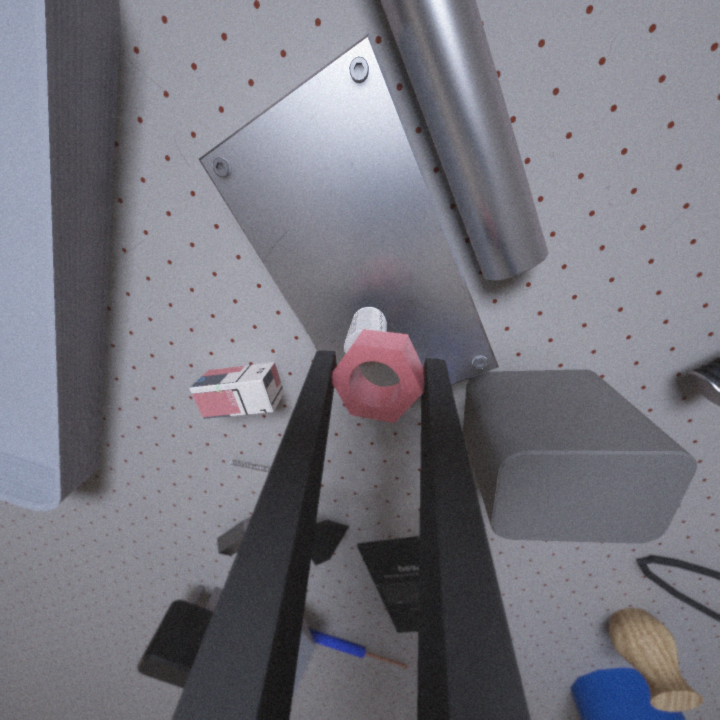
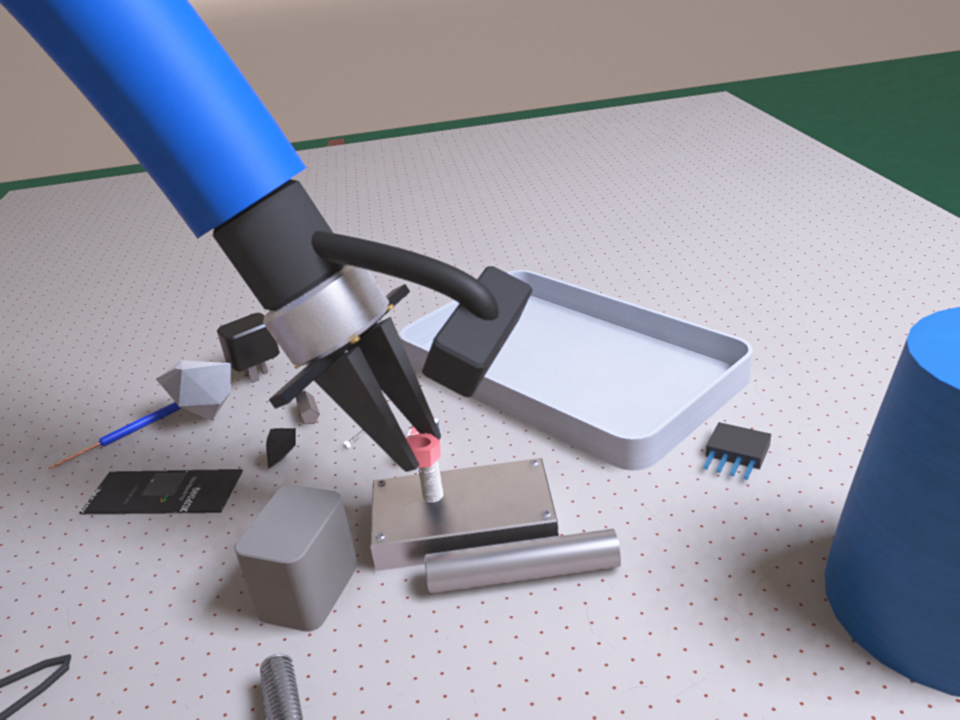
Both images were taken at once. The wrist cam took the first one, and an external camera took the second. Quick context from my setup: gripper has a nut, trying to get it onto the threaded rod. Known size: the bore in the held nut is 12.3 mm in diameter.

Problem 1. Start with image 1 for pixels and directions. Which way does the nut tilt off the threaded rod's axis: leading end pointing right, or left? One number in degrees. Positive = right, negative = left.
9
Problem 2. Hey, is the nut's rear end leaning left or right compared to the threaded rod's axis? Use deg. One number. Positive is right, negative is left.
-9
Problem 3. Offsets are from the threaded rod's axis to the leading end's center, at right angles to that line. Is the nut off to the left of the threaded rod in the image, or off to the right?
It's off to the right.
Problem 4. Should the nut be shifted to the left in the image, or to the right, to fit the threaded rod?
It should be shifted to the left.
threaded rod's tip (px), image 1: (364, 349)
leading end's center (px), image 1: (382, 365)
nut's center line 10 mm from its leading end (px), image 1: (374, 384)
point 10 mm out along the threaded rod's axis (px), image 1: (361, 365)
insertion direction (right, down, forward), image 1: [0.09, -0.44, 0.89]
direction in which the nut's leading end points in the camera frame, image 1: [0.24, -0.42, 0.87]
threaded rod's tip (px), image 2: (427, 465)
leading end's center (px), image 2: (420, 458)
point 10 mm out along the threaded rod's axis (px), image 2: (425, 451)
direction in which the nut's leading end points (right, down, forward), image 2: [0.03, 0.92, 0.39]
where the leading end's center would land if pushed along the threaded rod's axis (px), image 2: (422, 471)
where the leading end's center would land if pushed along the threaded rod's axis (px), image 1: (383, 351)
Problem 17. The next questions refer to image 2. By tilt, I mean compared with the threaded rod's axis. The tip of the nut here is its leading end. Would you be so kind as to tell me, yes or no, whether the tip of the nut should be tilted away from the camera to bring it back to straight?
Yes
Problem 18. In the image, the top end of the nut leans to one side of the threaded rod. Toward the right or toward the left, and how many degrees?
Toward the right, 5°
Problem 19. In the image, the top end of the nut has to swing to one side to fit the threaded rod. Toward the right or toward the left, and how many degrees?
Toward the left, 5°
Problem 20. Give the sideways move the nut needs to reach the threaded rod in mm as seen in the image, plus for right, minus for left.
+3.3 mm
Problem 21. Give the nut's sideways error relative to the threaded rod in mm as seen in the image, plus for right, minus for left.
-3.3 mm
